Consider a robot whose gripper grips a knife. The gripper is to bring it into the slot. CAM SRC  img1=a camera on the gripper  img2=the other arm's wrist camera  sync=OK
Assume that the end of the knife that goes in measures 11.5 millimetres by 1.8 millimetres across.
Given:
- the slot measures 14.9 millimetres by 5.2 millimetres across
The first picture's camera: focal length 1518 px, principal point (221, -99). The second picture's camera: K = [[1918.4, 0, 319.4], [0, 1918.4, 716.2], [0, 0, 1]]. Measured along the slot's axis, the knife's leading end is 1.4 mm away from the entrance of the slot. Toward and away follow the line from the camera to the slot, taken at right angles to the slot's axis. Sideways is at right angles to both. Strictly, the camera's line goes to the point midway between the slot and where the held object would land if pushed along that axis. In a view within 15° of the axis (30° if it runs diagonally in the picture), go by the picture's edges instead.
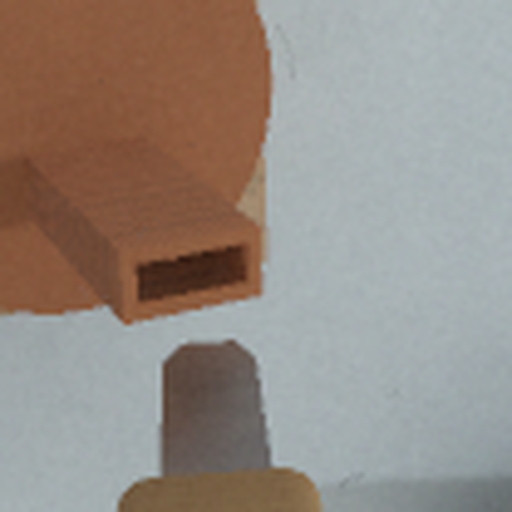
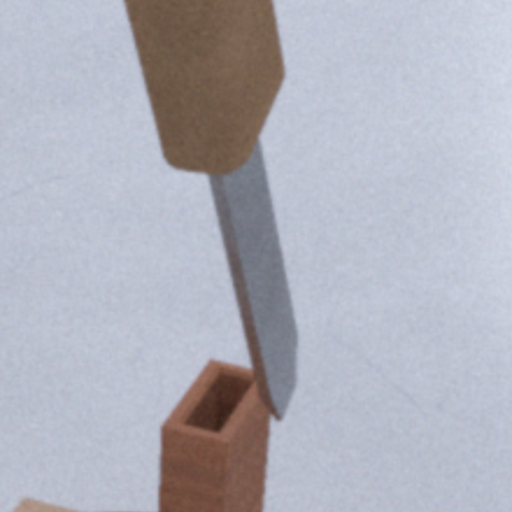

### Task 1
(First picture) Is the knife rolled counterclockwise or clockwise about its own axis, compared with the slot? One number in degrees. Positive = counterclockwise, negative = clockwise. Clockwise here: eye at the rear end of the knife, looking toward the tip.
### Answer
0
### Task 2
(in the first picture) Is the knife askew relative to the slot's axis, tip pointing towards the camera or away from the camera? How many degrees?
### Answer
Away, 18°
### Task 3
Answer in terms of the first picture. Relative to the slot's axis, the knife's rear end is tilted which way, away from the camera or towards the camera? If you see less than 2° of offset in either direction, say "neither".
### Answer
Towards
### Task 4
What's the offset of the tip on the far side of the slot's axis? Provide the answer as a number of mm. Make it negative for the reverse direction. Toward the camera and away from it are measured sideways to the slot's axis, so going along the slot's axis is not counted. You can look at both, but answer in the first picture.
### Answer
+7.8
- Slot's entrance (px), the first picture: (193, 275)
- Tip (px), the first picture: (208, 345)
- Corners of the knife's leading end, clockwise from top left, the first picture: (182, 343), (234, 340), (234, 347), (182, 350)
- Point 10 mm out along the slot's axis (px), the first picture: (223, 303)
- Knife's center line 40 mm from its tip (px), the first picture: (216, 478)
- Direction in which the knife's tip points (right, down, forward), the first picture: [-0.03, -0.05, 1.00]
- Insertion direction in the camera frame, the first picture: [-0.39, -0.12, 0.91]
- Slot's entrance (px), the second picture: (219, 399)
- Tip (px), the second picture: (286, 402)
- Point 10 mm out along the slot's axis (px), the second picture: (223, 334)
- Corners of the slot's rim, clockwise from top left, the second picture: (219, 369), (254, 377), (218, 431), (182, 421)
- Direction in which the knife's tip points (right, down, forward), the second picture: [0.12, 0.51, 0.85]
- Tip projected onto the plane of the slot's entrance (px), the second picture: (285, 411)
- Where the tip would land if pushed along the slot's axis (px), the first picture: (204, 341)
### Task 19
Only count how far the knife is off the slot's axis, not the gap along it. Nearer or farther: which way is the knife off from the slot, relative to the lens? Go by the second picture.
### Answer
Nearer
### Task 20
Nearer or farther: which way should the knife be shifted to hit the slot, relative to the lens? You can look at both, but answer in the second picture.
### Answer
Farther
